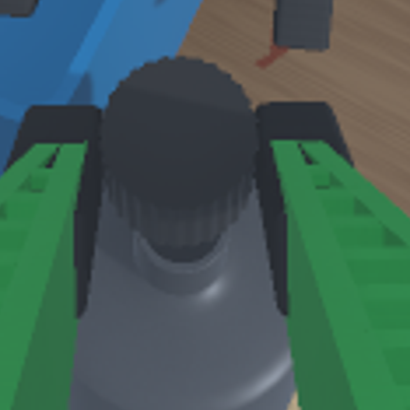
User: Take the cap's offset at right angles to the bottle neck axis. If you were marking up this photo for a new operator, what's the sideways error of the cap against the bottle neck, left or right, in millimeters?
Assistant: Left, 1.0 mm
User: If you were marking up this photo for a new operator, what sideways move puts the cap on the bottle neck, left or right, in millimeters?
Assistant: Right, 1.0 mm
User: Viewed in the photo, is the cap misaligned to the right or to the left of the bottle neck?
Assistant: Left
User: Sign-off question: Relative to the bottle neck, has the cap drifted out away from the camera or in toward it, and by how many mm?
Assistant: In toward the camera, 2.0 mm
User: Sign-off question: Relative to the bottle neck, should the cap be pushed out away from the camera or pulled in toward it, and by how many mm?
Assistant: Out away from the camera, 2.0 mm
